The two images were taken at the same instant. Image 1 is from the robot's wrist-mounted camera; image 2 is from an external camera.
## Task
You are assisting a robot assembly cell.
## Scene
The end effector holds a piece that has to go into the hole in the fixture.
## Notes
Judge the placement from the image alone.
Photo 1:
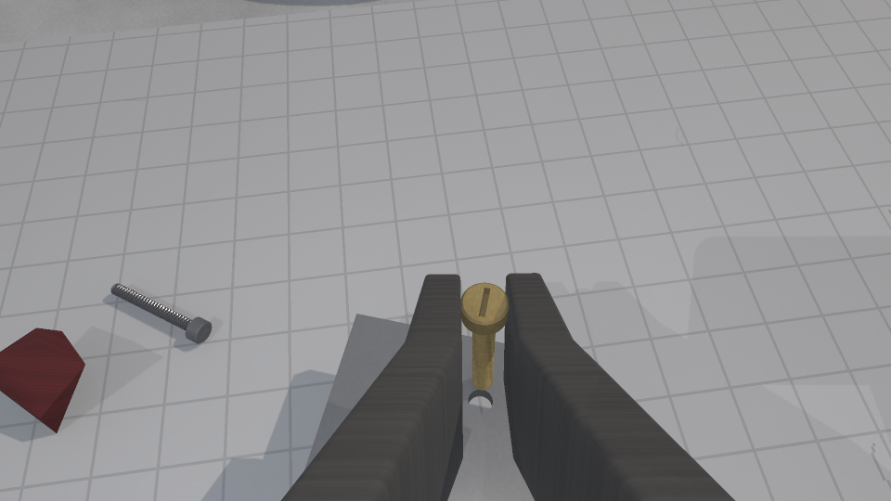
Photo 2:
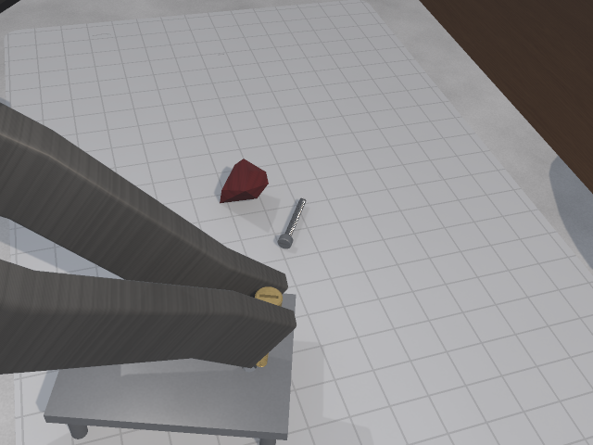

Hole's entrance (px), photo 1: (480, 401)
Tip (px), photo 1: (482, 381)
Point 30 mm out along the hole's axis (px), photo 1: (485, 337)
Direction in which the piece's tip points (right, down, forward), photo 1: [0.03, 0.56, 0.83]
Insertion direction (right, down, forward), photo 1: [0.01, 0.52, 0.85]
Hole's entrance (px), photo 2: (249, 365)
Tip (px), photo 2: (260, 362)
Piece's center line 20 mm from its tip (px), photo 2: (265, 321)
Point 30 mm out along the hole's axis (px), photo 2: (251, 303)
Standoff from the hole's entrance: 1.6 mm
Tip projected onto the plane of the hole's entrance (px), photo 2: (260, 365)
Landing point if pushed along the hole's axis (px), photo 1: (482, 384)

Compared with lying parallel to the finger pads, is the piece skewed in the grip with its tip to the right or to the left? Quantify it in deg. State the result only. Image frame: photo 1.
1° right

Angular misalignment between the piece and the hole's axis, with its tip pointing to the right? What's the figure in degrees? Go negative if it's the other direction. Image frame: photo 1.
1

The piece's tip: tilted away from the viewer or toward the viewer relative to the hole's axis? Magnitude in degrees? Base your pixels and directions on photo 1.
2° toward

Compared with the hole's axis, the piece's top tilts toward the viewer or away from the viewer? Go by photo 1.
Away

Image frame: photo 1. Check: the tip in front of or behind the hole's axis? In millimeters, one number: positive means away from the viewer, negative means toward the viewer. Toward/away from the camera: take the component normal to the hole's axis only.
3.5
